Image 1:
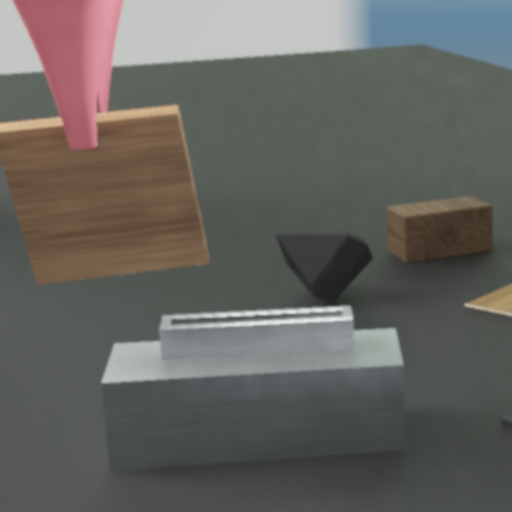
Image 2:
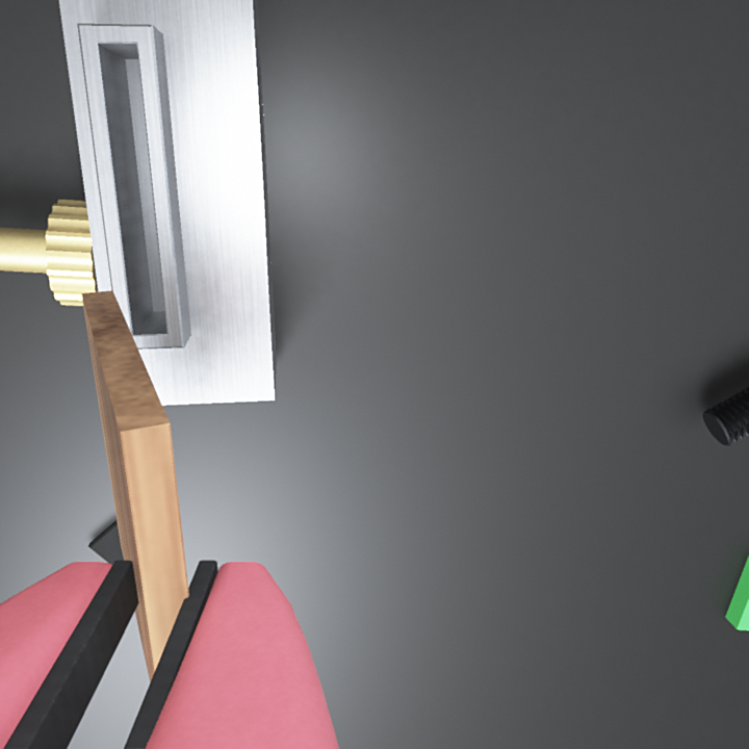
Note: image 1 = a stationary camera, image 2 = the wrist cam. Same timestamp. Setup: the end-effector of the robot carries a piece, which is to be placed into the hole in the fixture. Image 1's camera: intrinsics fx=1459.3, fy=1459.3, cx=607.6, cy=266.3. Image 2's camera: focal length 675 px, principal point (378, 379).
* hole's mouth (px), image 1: (257, 316)
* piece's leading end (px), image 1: (124, 269)
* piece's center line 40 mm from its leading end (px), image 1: (97, 161)
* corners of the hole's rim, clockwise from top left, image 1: (171, 317), (342, 309), (342, 315), (170, 324)
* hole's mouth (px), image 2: (134, 198)
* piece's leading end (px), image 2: (117, 426)
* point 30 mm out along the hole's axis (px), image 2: (90, 211)
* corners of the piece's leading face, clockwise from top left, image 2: (81, 293), (112, 290), (146, 538), (120, 544)
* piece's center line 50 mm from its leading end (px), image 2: (163, 597)
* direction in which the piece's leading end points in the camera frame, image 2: [-0.43, -0.37, 0.82]
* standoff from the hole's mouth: 16.3 mm
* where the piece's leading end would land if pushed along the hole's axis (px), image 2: (135, 397)
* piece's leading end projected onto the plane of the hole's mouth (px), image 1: (128, 319)
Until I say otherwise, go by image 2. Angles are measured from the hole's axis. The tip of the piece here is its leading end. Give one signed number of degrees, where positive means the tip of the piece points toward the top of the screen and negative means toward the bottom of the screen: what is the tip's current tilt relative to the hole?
5
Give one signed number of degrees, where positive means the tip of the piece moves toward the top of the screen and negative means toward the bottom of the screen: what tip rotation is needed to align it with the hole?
-5
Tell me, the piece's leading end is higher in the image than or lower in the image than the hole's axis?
lower
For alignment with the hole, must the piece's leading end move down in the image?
no
